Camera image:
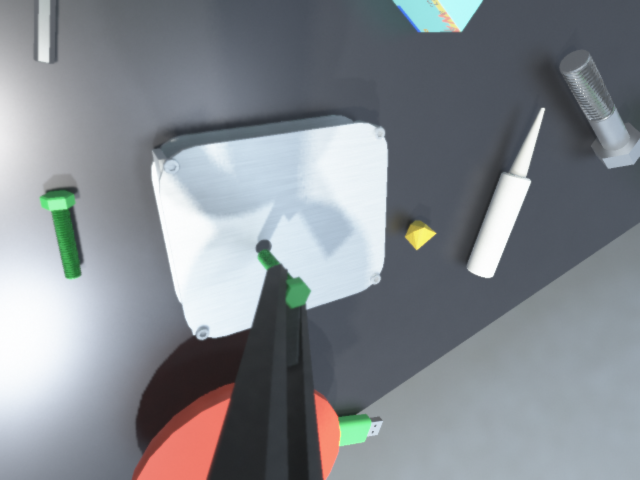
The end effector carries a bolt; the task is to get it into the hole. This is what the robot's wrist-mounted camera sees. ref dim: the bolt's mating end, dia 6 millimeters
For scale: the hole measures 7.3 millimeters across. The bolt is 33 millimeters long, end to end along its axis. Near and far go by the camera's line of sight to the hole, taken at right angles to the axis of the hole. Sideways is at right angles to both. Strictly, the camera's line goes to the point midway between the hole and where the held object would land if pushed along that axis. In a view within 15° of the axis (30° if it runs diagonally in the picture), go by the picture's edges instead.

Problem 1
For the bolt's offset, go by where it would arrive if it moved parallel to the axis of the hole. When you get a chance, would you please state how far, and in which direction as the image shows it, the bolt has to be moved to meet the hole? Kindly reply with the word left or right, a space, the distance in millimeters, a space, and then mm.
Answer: right 2.1 mm
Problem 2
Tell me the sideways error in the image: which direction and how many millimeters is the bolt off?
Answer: Left, 2.1 mm
